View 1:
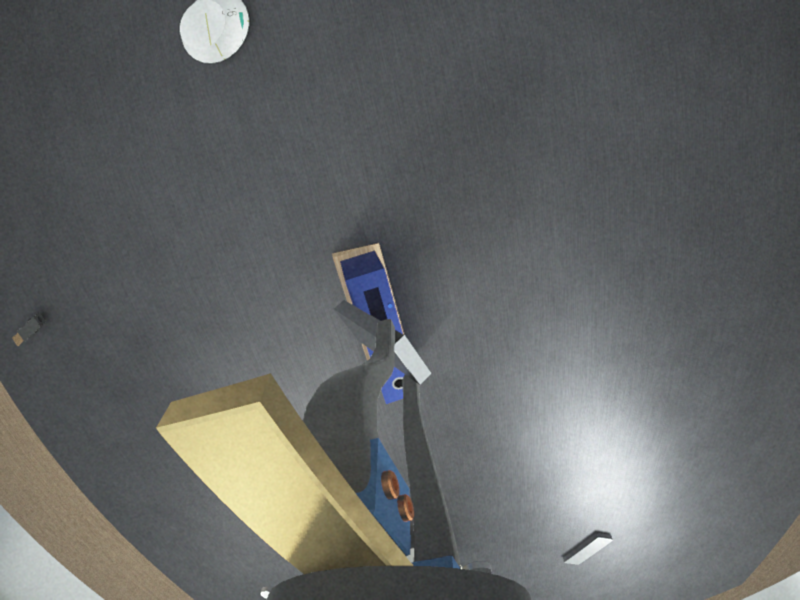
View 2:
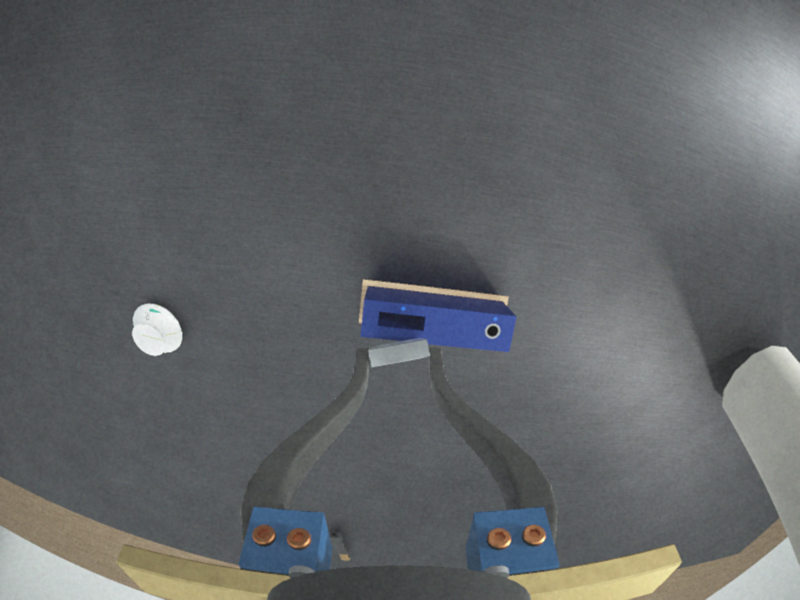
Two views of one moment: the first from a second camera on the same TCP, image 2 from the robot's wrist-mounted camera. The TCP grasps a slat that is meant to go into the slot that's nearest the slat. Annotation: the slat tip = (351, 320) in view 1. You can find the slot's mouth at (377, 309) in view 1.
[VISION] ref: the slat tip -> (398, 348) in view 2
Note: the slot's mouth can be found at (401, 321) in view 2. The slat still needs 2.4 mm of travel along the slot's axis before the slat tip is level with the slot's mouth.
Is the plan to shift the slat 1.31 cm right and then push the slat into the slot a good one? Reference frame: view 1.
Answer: No. Swing the slat's tail end 20° left and 3° to the far side, pivoting on its tip. Turn it 17° clockwise, as seen from its tail end. Then make that move, and guide it straight in.

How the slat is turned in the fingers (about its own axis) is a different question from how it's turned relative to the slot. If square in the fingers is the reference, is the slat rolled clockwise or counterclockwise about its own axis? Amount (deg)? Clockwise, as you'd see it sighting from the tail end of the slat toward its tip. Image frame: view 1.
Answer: counterclockwise, 10°

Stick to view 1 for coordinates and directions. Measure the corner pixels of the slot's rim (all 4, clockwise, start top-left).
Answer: (363, 291), (378, 286), (390, 327), (375, 331)

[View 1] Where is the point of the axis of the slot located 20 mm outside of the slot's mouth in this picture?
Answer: (384, 329)

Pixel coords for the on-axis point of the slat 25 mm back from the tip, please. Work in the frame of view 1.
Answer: (376, 337)

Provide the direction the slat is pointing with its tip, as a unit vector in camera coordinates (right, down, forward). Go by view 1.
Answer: [-0.51, -0.24, 0.83]

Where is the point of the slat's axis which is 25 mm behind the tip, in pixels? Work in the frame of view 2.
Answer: (398, 350)

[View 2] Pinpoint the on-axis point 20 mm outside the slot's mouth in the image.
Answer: (402, 335)

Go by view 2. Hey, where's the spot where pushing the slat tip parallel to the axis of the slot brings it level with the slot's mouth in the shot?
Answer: (398, 346)

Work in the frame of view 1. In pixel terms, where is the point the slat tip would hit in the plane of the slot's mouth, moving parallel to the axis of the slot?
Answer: (350, 318)
